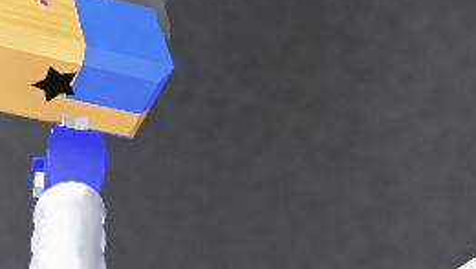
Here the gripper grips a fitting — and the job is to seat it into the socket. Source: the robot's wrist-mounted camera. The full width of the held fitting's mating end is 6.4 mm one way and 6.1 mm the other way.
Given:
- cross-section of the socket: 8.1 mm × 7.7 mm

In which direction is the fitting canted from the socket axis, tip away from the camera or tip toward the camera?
away

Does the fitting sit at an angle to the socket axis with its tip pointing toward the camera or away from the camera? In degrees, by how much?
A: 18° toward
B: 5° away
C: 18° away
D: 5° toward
B

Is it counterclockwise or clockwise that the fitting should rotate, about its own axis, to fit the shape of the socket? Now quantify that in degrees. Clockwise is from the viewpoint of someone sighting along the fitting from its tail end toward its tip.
11° clockwise

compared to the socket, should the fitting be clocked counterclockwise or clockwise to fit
clockwise

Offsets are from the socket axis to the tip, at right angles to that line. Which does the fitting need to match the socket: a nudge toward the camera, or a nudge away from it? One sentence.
It needs a nudge toward the camera.

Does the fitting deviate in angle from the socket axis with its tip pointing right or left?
right

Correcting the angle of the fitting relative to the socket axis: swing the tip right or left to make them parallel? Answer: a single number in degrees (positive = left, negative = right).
+9

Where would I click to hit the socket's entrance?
x=56, y=84

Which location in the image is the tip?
x=72, y=127

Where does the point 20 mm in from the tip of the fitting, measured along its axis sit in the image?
x=69, y=215

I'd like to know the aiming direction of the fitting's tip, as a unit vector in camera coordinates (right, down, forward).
[0.02, -0.56, 0.83]

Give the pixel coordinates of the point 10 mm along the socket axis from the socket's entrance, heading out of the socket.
x=64, y=124

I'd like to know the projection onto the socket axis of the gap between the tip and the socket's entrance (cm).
0.89

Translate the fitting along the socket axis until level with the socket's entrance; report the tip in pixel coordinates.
x=65, y=91

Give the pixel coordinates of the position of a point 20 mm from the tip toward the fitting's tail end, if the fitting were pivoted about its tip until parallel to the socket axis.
x=92, y=221
